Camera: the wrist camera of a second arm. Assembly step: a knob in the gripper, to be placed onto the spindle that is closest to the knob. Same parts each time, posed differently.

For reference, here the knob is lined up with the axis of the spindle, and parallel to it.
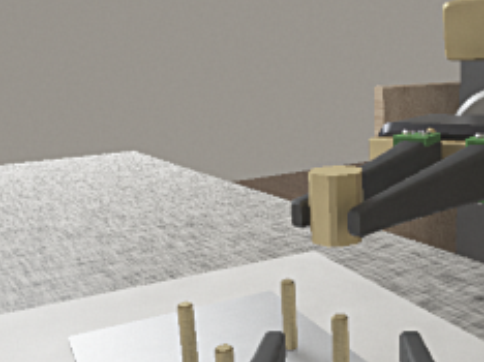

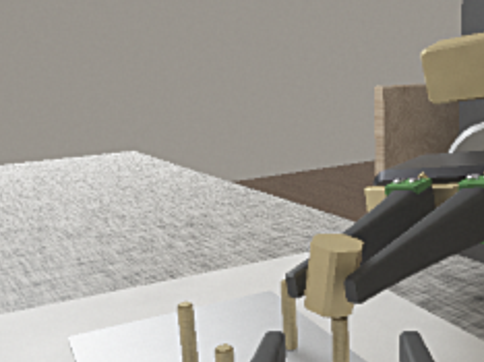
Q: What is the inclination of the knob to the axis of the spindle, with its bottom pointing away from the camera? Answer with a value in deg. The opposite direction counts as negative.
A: 3
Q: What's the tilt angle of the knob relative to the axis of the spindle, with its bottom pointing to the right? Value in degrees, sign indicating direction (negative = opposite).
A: -8
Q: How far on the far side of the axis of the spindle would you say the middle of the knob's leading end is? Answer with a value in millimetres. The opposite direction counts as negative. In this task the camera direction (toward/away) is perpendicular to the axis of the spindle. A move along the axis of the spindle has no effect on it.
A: -0.7
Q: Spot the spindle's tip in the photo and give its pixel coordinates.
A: (339, 315)
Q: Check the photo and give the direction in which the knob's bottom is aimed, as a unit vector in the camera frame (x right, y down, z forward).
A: [-0.12, 0.95, 0.30]

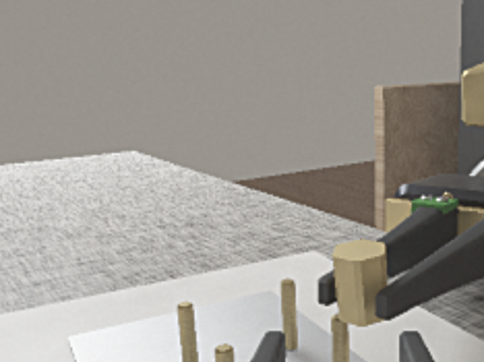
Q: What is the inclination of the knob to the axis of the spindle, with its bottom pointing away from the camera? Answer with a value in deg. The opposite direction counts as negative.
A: 5
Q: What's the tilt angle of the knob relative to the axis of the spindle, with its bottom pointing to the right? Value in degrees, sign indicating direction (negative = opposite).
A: 4
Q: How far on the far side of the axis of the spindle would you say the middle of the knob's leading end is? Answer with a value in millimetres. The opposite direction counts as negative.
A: -4.4
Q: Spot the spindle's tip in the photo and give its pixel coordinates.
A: (339, 315)
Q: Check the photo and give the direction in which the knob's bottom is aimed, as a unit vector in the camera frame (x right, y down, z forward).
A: [0.09, 0.94, 0.33]

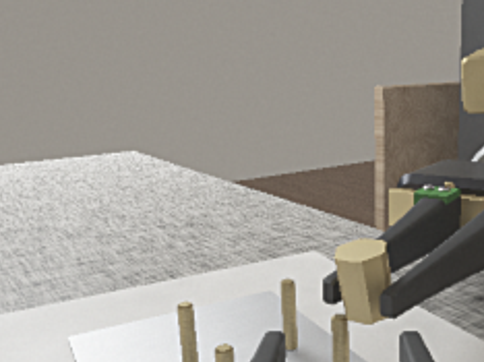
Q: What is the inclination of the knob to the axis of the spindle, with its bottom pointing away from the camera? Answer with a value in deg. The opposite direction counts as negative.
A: 7
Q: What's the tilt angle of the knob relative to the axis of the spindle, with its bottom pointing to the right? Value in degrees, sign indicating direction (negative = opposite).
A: 8
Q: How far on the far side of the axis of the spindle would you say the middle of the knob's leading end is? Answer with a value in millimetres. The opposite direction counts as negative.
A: -0.6
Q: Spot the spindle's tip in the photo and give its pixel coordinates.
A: (339, 315)
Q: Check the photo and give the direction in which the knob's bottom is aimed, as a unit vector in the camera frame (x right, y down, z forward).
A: [0.17, 0.92, 0.36]

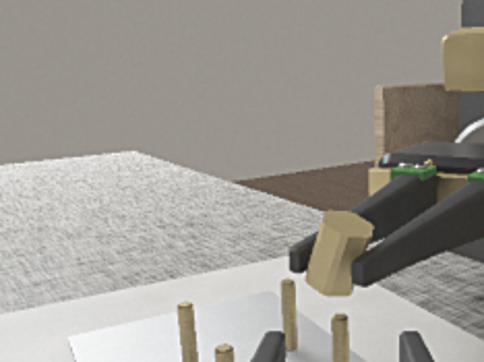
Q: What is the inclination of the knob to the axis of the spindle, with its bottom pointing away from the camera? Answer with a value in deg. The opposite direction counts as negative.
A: 12
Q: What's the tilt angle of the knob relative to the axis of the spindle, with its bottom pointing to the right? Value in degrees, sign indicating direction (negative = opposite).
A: -17
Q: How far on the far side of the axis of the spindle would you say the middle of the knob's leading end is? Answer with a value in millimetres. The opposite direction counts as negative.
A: 0.5
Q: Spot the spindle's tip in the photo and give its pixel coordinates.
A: (339, 315)
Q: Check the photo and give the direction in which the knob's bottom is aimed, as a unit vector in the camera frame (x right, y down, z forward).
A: [-0.27, 0.86, 0.43]

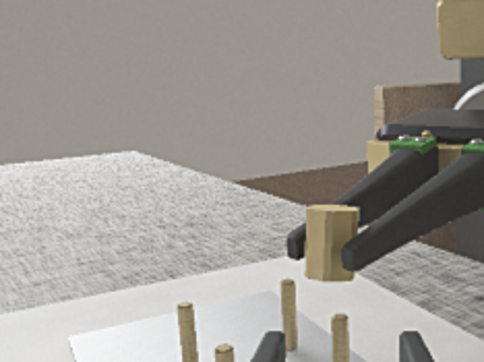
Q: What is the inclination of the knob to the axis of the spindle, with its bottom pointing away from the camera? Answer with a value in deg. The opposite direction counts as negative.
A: -7
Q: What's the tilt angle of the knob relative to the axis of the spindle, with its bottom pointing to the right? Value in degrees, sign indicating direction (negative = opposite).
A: -4
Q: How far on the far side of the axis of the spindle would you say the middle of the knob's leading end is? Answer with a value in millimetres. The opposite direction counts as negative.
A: 0.3
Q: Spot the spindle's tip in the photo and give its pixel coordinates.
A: (339, 315)
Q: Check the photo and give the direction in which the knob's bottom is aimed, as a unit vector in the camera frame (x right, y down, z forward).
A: [-0.04, 0.99, 0.14]

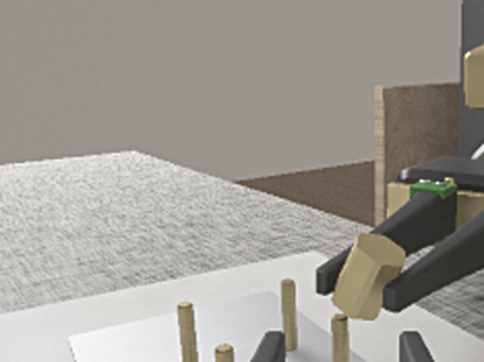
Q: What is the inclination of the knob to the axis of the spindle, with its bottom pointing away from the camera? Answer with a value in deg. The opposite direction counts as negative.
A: 15
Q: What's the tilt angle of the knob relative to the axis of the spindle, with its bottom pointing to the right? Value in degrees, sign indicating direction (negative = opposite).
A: -22
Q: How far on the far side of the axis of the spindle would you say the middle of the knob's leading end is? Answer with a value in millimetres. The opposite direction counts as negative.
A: -2.8
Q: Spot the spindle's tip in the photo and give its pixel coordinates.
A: (339, 315)
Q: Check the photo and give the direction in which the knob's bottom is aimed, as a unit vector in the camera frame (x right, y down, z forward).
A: [-0.35, 0.81, 0.46]

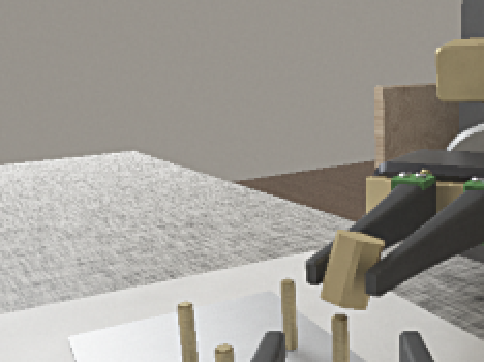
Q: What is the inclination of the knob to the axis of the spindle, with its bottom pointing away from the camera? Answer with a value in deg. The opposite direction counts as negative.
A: -8
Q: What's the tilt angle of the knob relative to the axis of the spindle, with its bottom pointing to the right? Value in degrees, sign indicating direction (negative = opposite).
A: -16
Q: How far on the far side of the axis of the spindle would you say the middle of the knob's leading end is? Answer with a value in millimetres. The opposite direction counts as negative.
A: 1.7
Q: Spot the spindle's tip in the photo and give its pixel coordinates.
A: (339, 315)
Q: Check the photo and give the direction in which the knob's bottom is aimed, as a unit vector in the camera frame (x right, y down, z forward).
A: [-0.25, 0.96, 0.12]
